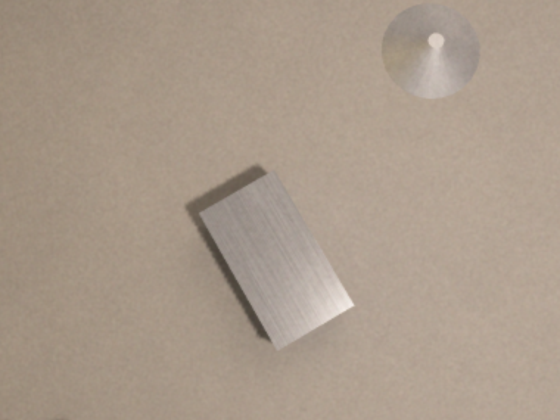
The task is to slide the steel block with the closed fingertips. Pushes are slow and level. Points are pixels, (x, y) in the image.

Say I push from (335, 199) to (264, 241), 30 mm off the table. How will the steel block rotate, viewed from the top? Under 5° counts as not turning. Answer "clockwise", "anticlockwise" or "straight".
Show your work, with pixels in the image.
In the image, it goes mostly left.
The center of mass is at (276, 260).
The push's line passes above the center of mass.
Pushing left, above the center of mass, turns it counterclockwise.
Answer: anticlockwise
